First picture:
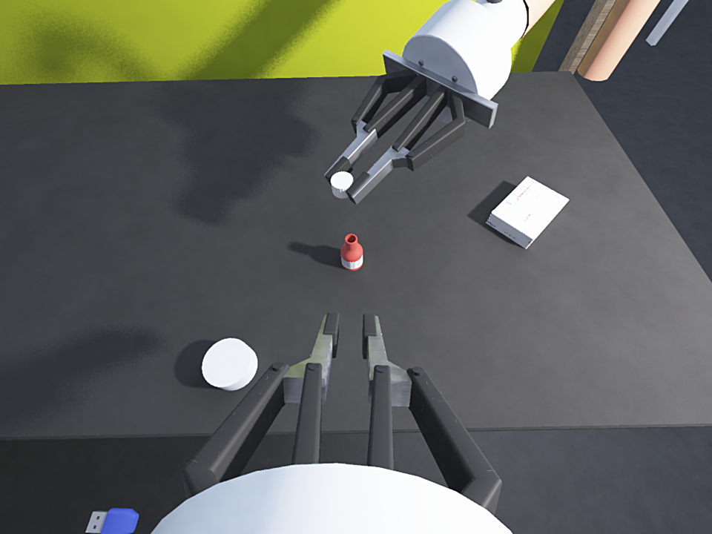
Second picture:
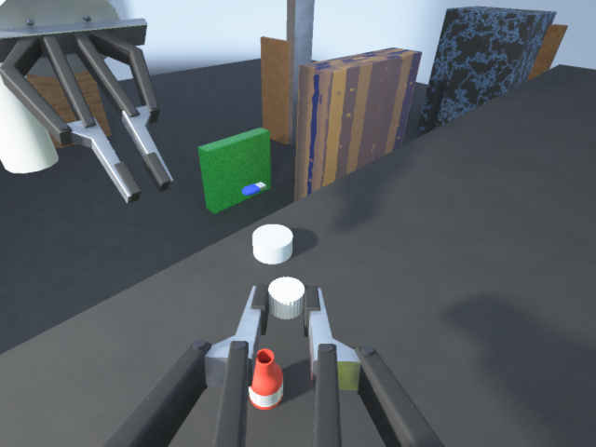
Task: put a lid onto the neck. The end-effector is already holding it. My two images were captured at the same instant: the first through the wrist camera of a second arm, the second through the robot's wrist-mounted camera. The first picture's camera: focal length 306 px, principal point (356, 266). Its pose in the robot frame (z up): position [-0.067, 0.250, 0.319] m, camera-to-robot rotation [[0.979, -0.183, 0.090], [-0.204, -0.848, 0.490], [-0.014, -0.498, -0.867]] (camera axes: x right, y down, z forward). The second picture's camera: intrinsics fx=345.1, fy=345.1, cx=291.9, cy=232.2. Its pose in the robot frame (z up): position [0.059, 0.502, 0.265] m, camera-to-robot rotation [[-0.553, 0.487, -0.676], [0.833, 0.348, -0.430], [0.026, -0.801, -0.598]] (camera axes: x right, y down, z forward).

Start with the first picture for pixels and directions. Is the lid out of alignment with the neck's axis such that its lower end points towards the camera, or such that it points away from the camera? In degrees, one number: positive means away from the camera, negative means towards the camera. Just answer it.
3
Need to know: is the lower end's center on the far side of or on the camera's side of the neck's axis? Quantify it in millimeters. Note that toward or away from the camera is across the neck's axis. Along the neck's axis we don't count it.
Far side, 13 mm
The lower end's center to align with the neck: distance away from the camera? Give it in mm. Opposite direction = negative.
-13
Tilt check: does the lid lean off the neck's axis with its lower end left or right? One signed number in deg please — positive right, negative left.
1
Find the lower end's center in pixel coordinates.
(343, 190)
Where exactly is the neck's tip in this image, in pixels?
(351, 238)
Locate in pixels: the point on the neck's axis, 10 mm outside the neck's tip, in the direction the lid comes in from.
(350, 232)
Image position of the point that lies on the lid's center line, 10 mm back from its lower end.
(342, 181)
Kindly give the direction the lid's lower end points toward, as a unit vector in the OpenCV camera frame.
[0.03, 0.46, 0.89]
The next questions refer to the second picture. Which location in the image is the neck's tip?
(264, 356)
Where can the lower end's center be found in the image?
(286, 306)
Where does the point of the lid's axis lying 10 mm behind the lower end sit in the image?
(286, 292)
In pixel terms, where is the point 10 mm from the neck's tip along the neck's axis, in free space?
(264, 347)
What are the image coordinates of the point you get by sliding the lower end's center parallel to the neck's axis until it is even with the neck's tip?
(285, 364)
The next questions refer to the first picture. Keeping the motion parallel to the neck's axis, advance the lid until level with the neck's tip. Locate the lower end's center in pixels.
(345, 228)
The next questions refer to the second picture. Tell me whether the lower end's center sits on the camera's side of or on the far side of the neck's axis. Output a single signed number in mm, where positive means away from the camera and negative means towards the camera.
-6
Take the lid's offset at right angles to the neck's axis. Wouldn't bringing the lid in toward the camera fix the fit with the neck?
No
